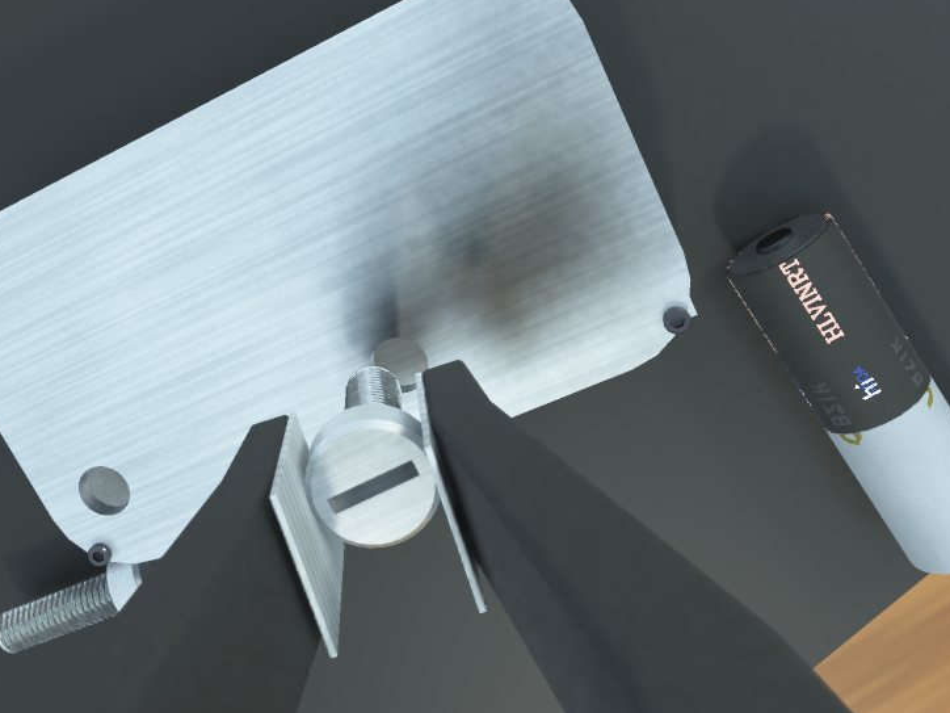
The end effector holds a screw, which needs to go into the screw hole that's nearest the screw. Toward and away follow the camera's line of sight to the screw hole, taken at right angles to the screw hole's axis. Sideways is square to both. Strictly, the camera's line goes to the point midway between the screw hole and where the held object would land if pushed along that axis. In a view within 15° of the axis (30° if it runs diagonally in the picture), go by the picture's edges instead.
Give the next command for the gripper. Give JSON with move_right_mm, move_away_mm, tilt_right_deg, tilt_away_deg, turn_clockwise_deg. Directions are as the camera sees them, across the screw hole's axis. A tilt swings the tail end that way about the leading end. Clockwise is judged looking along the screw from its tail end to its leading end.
{"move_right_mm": 2.3, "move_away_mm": -3.4, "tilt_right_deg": -7, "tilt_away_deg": 7, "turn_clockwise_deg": 0}
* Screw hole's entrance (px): (399,365)
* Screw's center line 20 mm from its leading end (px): (373,431)
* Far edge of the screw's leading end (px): (363,416)
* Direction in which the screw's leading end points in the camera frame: [-0.01, -0.24, 0.97]
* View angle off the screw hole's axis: 21.2°
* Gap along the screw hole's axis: 8.1 mm
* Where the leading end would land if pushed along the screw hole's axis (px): (380,376)
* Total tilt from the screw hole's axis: 9.8°
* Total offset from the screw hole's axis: 4.1 mm
